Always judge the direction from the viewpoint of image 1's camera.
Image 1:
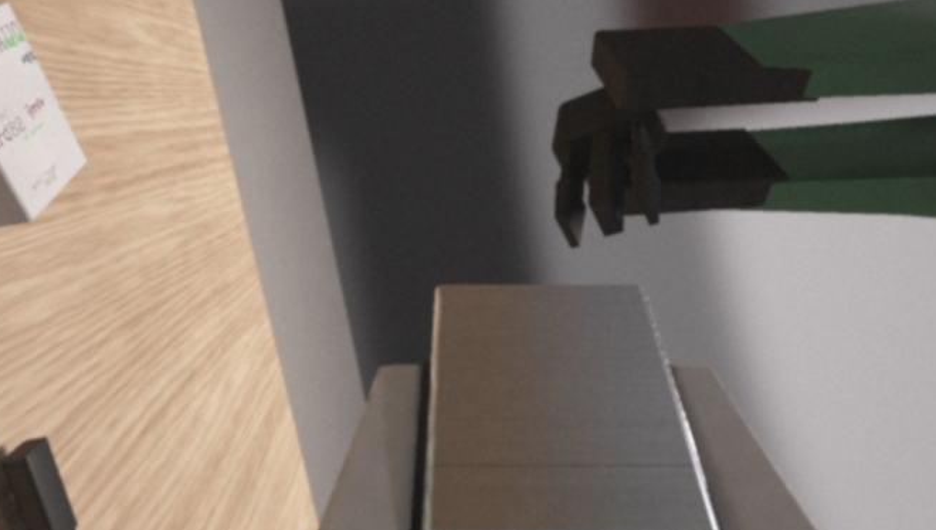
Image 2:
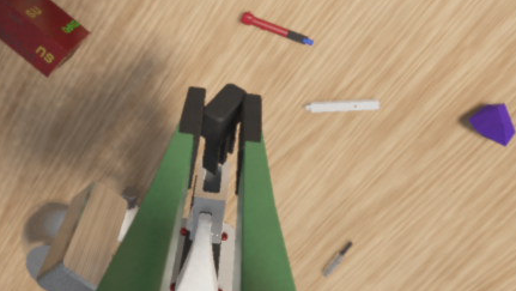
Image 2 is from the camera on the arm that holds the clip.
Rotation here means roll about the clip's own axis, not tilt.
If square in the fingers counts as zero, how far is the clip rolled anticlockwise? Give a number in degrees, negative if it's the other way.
29
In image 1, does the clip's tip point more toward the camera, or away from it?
Toward
